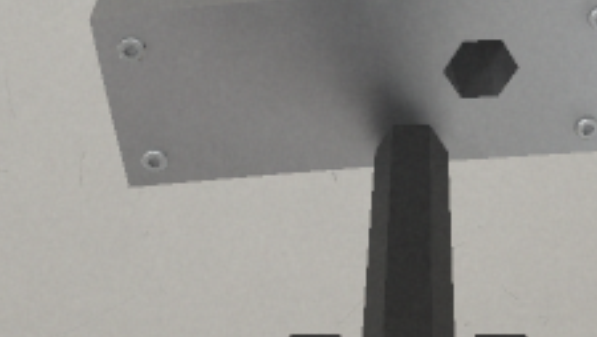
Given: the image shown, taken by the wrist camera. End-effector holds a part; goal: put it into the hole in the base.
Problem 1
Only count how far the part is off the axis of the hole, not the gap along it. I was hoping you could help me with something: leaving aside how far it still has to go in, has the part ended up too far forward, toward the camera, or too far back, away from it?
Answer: back
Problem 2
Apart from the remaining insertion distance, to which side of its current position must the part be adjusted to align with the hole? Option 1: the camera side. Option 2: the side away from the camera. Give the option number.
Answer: 1
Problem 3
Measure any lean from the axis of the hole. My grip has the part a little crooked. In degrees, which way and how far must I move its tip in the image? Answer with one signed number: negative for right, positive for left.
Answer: 7°
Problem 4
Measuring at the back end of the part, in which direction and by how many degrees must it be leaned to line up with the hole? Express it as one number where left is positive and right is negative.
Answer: -7°
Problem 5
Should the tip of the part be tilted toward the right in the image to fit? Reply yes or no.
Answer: no
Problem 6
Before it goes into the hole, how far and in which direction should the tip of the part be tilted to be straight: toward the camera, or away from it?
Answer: 3° toward the camera
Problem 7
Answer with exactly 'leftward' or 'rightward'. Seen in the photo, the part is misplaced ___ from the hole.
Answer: leftward
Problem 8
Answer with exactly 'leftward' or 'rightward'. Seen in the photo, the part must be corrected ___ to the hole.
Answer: rightward
